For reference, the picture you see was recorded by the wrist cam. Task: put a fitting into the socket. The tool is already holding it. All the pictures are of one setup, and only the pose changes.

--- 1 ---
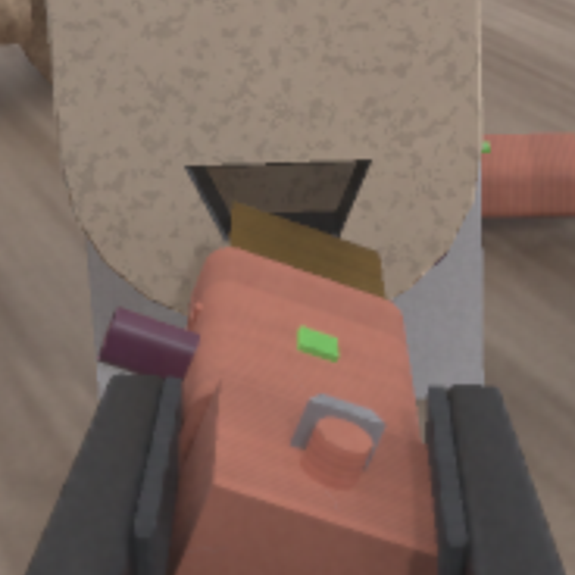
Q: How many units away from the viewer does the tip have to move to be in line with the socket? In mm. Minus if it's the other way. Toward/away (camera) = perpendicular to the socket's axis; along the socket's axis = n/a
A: -1.5
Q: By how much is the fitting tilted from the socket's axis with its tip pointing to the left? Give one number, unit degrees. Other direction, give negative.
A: 2
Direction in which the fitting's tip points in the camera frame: [-0.04, -0.34, 0.94]

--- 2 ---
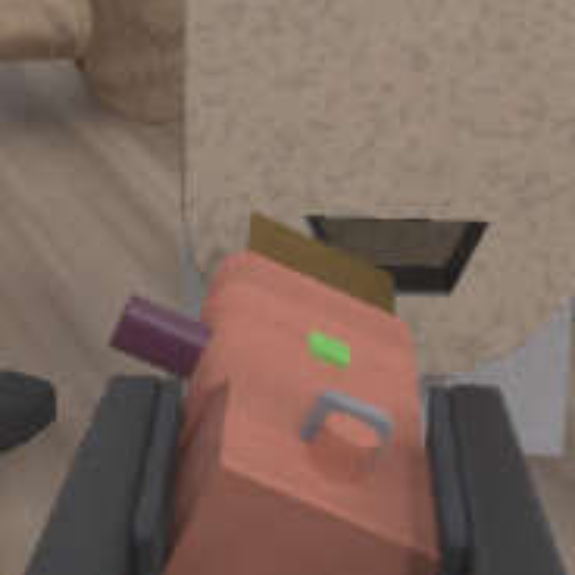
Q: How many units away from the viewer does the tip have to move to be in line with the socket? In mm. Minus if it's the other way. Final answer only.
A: 2.7
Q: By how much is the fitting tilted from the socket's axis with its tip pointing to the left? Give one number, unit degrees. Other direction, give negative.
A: 0
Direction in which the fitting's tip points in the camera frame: [-0.01, -0.30, 0.95]
